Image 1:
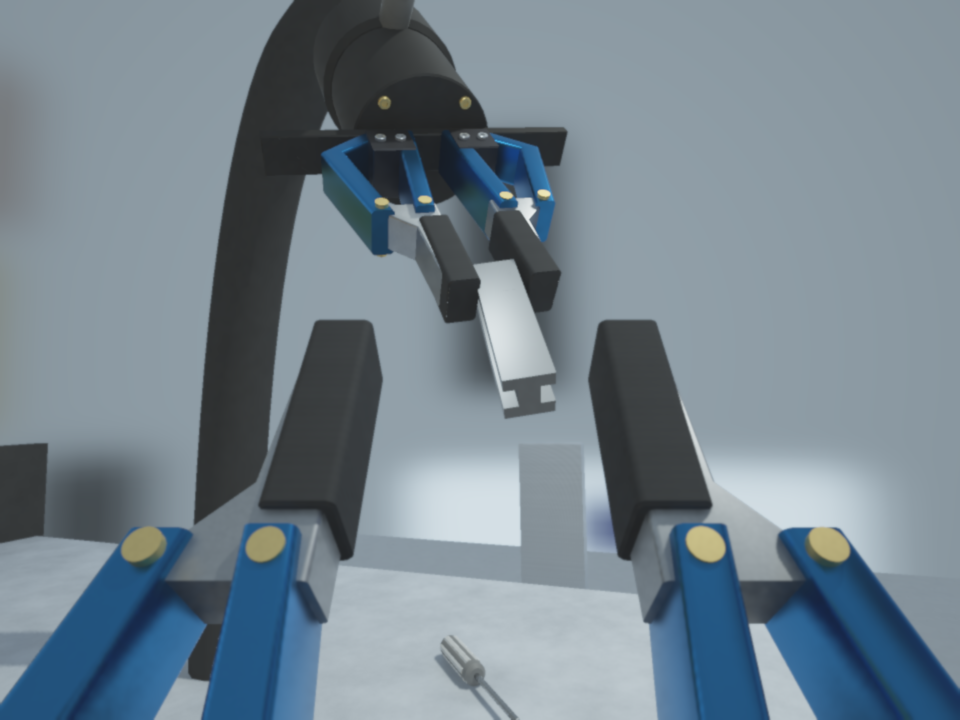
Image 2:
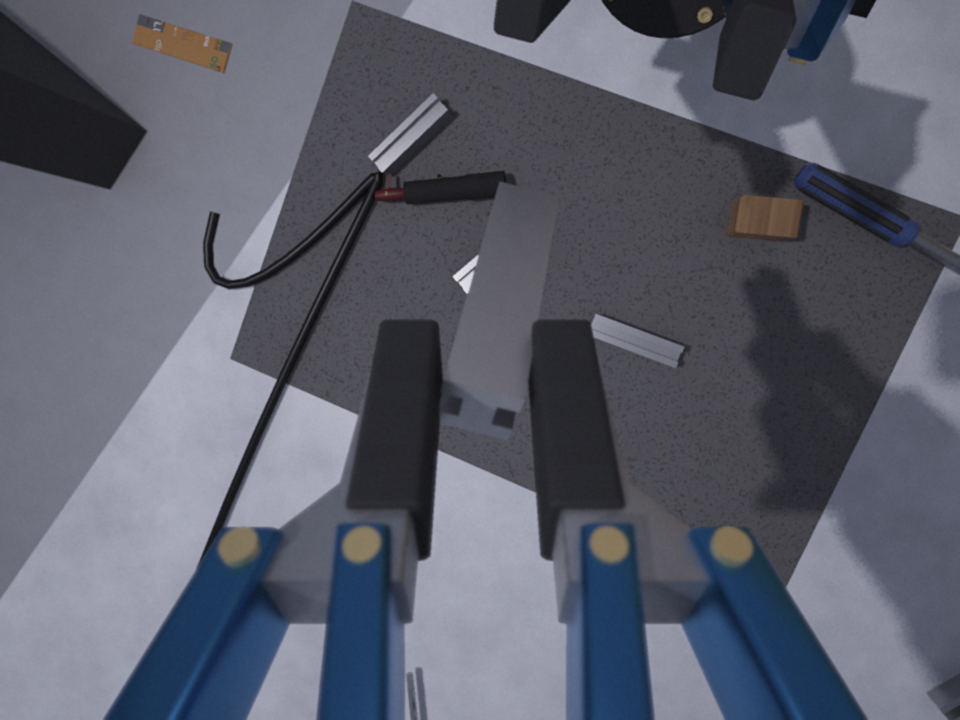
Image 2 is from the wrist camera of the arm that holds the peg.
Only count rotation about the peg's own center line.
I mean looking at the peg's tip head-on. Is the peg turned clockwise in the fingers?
no
